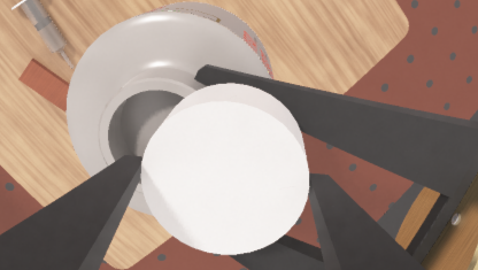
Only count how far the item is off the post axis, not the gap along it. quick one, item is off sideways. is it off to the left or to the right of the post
to the right
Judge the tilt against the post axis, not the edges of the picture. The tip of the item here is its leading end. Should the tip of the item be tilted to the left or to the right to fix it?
The tip should be tilted to the left.
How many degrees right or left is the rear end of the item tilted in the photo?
3° left.
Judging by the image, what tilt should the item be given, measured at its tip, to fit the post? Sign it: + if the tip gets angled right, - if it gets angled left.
-3°
